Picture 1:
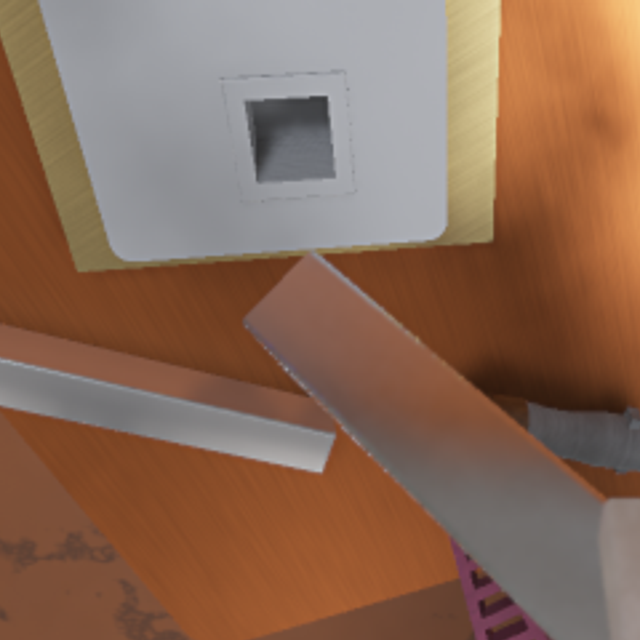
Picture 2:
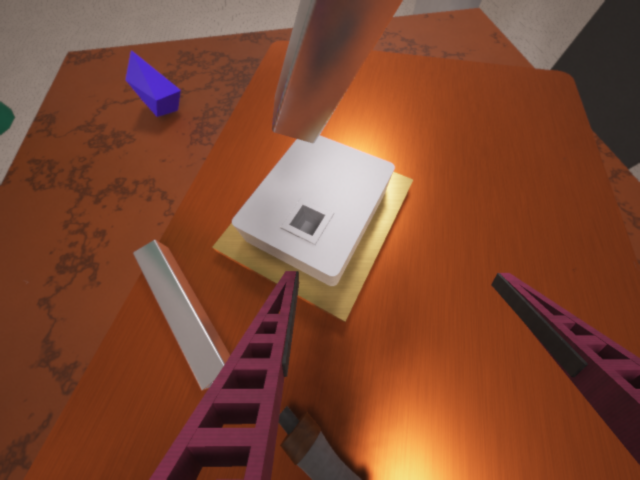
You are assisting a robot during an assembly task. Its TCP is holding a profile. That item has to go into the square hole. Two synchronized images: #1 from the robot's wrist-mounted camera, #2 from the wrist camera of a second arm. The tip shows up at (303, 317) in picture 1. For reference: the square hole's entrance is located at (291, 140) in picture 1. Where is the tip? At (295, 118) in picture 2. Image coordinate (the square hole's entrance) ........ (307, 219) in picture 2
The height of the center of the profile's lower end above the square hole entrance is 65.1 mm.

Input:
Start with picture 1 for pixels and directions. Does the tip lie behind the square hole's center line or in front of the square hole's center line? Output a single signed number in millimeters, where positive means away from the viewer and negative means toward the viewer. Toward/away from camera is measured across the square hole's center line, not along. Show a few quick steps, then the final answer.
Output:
Picture 1: tip at (303, 317), square hole at (291, 140)
Picture 2: tip at (295, 118), square hole at (307, 219)
Let g be the gap along the axis, d the offset away from picture 1's camera, and s the offset to the right in picture 1
s ≈ -0.1 mm
In picture 1 it looks 23.9 mm out along the axis: 0.41 g + 0.91 d = 23.9
In picture 2 it looks 34.4 mm out along the axis: 0.5 g - 0.65 d - 0.58 s = 34.4
Solving: g = 64.8 mm, d = -3.0 mm
Final answer: -3.0
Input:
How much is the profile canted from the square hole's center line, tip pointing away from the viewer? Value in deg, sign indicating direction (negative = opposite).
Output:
+3
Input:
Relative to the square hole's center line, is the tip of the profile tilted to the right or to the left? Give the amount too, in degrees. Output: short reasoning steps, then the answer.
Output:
Tip at (303, 317)
50 mm back along its center line: (498, 499)
If it were straight, that would be at (321, 554)
The difference has a component of 182.1 px to the right
At about 8.14 px/mm, that's 182.1 / 8.14 = 22.4 mm
Its back end leans asin(22.4 / 50) = 27° that way, so its tip points to the left
Final answer: left, 27°
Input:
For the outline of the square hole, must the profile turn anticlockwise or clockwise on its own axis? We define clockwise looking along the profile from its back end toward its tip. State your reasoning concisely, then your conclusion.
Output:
Across its tip, its midline runs from (269, 352) to (338, 282)
Matched to the square hole, that would run from (259, 333) to (346, 301)
So it's rolled about 29° anticlockwise
Final answer: clockwise
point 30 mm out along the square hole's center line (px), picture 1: (297, 218)
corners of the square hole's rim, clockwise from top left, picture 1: (243, 100), (328, 95), (335, 178), (257, 183)
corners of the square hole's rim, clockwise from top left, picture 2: (302, 204), (325, 214), (312, 236), (288, 224)
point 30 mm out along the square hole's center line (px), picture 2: (302, 188)
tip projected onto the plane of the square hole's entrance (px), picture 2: (310, 216)
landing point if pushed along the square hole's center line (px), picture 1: (289, 125)
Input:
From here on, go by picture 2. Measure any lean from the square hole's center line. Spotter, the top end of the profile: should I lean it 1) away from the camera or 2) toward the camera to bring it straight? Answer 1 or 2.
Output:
1
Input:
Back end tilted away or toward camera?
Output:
toward
